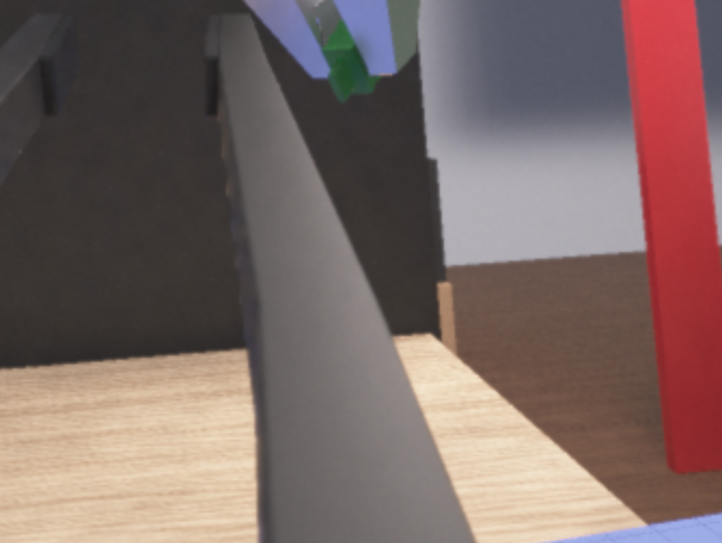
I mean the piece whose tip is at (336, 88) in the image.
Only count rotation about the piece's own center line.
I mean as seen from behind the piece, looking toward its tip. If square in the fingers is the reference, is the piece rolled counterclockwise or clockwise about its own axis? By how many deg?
3° counterclockwise
